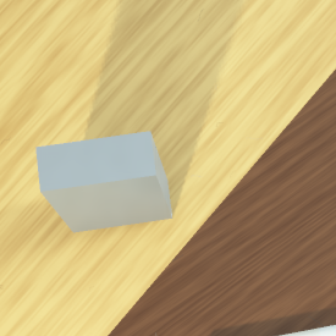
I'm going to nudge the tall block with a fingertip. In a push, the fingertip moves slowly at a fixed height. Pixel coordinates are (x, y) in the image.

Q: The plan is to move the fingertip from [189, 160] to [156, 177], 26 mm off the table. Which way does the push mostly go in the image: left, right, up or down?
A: left

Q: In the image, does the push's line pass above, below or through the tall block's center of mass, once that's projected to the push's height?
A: Through it

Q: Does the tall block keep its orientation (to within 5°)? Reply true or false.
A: true
